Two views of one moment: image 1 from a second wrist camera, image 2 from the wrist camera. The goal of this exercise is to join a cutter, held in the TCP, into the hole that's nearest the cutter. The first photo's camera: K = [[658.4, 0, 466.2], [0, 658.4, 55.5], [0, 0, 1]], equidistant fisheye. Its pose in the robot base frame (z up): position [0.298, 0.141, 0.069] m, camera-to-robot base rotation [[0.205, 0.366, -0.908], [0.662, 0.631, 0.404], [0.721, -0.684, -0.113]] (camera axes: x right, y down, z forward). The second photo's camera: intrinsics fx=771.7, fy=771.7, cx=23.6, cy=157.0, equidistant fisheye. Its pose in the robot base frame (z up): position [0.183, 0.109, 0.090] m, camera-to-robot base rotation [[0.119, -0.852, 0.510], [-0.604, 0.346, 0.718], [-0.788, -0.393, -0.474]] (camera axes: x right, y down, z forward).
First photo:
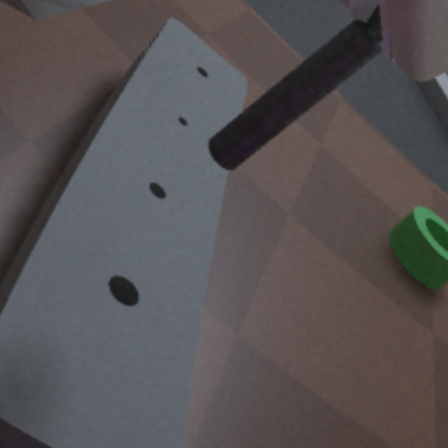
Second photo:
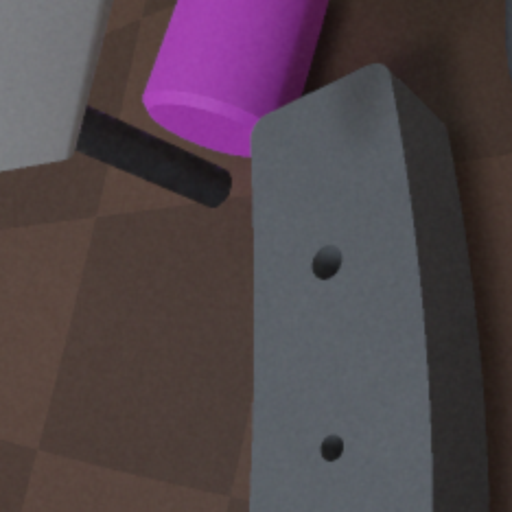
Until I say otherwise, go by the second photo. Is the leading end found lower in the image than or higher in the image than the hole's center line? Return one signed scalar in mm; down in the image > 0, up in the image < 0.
-1.2
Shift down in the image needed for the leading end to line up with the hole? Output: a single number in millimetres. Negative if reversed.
1.2
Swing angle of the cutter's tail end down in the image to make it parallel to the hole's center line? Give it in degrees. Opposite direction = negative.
-5
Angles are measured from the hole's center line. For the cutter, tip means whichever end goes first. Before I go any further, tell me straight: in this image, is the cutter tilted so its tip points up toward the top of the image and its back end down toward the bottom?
Yes
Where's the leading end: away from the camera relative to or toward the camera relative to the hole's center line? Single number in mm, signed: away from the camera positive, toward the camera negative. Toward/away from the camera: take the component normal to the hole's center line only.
-2.5
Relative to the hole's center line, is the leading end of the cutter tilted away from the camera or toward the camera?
toward
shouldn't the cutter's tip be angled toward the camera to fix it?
no
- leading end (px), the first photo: (219, 156)
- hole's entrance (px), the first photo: (124, 290)
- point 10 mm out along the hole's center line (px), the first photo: (160, 251)
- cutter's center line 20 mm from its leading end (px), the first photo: (341, 57)
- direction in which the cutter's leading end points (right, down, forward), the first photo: [-0.79, 0.61, 0.06]
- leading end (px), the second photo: (220, 189)
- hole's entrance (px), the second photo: (326, 262)
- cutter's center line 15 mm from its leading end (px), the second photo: (117, 143)
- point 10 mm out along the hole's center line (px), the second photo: (287, 239)
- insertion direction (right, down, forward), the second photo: [0.79, 0.39, 0.47]
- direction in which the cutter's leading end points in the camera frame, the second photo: [0.85, 0.35, 0.39]
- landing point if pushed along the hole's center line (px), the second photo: (343, 261)
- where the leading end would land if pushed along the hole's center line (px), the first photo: (109, 277)
